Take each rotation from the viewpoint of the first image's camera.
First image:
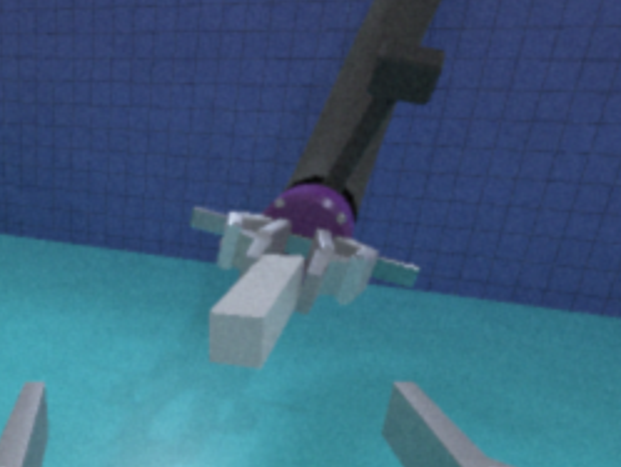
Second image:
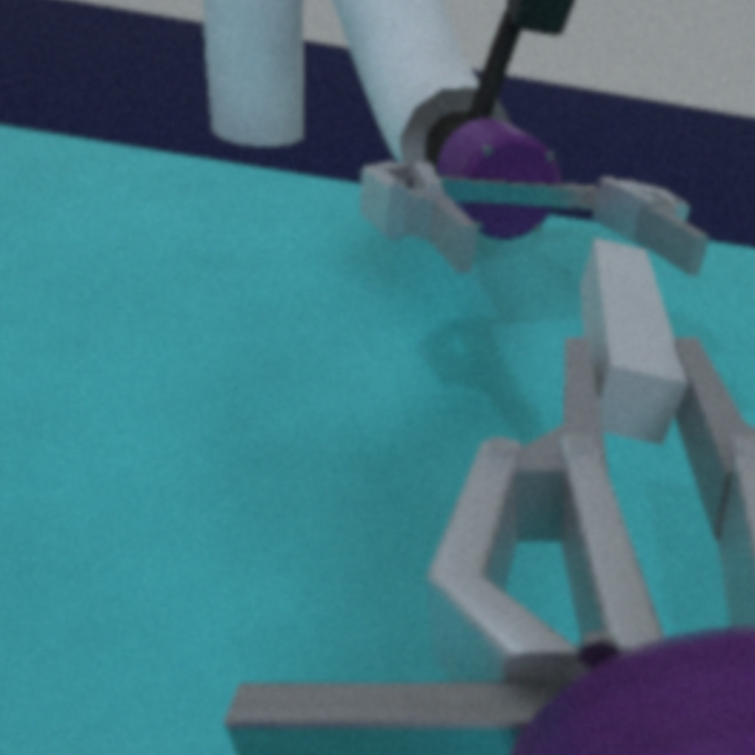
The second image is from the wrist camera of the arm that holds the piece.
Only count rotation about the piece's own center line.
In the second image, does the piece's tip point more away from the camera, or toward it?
away

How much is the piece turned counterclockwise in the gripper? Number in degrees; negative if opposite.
13
